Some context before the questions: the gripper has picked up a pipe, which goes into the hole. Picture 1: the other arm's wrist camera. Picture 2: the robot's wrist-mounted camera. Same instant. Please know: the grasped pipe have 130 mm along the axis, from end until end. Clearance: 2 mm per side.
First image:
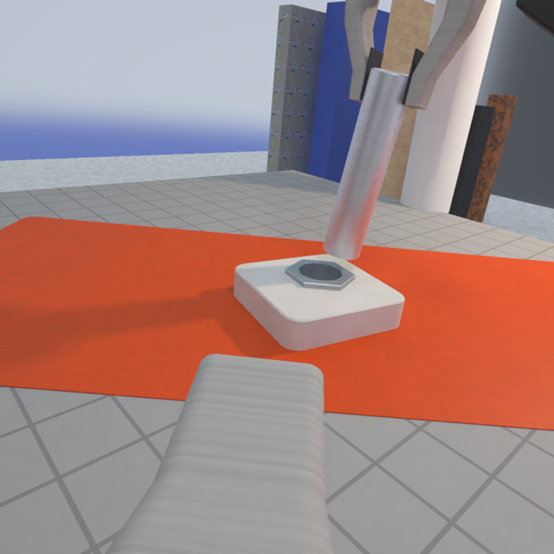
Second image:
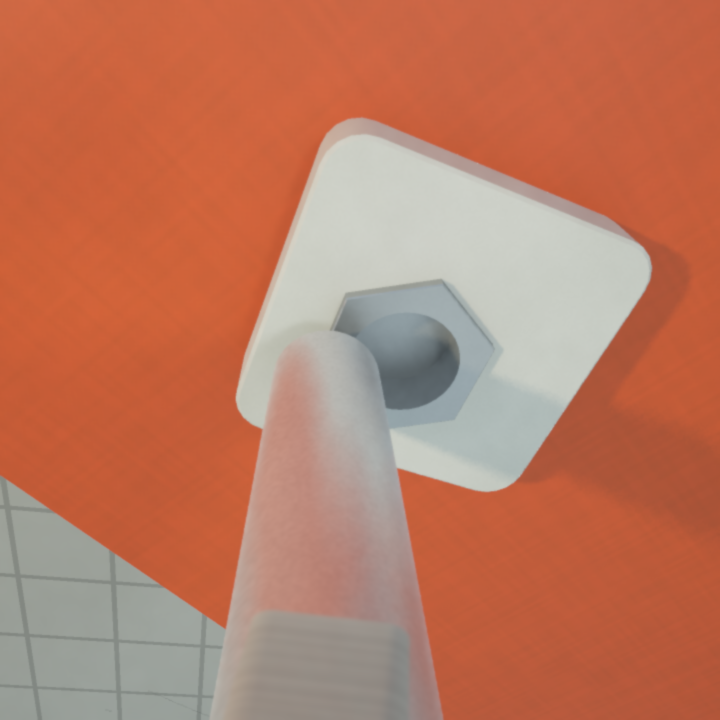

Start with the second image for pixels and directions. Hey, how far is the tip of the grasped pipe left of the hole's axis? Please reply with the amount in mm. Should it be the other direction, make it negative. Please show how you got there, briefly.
Tip at (326, 380), hole at (403, 363)
Gap along the axis ≈ 12.5 mm
Pushed straight in, it lands at (326, 357)
Its miss has a component of 76.2 px left
Scale that way ≈ 3.44 px/mm
Offset = 76.2 / 3.44 = 22.2 mm
=> 22.2
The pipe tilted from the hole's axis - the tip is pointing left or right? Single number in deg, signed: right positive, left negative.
-1
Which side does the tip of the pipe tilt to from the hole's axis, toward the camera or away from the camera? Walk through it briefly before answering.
If it were straight, the pipe would be seen about 33° from end-on
It's seen about 24° from end-on
Its tail end leans 33 - 24 = 9° toward the camera, so its tip points away from the camera
=> Away
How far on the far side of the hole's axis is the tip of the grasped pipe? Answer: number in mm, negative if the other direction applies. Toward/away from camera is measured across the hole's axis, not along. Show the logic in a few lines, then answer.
The second image: tip at (326, 380), hole at (403, 363)
The first image: tip at (341, 250), hole at (320, 271)
Let g be the gap along the axis, d the offset away from the second image's camera, and s the offset to the right in the second image
s ≈ -22.2 mm
In the second image it looks 0.8 mm out along the axis: 0.53 g + 0.85 d + 0.09 s = 0.8
In the first image it looks 18.3 mm out along the axis: 0.93 g + 0.17 d - 0.34 s = 18.3
Solving: g = 12.4 mm, d = -4.4 mm
=> -4.4
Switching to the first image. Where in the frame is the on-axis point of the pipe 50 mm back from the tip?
(358, 190)
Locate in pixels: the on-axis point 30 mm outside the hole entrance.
(325, 234)
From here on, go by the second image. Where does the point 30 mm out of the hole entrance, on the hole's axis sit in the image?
(415, 424)
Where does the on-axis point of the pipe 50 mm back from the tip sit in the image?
(326, 482)
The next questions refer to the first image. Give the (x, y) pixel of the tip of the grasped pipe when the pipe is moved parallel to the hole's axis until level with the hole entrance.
(338, 265)
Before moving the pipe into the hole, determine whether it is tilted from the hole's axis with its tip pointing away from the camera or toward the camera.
Away
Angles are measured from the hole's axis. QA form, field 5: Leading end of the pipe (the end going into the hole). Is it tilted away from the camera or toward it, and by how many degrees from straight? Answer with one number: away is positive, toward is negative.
5°
